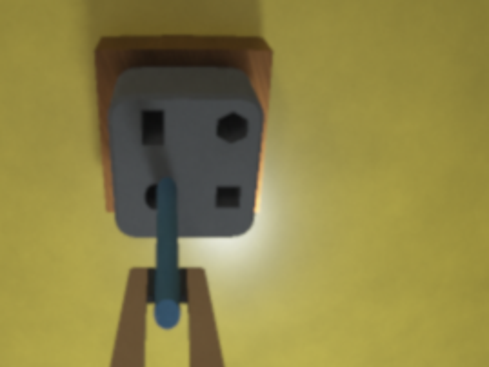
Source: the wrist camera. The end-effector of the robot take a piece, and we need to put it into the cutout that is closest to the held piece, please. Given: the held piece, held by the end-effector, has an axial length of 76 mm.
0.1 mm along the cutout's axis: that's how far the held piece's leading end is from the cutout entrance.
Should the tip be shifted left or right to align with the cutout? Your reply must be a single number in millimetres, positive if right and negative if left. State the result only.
-5
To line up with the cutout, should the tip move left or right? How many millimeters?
Left, 5 mm
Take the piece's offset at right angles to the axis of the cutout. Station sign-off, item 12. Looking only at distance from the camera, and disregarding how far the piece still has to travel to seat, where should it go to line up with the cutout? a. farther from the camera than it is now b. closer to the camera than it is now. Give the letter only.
a
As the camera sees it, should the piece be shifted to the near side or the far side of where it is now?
the far side
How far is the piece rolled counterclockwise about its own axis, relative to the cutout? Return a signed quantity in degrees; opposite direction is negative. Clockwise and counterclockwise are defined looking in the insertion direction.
0
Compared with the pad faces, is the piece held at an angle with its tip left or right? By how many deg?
0°
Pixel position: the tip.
x=167, y=190
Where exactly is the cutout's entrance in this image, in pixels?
x=154, y=197
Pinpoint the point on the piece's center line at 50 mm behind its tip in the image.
x=167, y=262
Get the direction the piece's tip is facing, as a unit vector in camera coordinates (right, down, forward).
[0.00, -0.64, 0.77]
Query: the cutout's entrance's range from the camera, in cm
22.5 cm
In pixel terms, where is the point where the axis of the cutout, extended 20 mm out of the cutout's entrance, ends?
x=153, y=222
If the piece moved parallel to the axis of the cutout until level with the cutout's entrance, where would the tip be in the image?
x=167, y=189
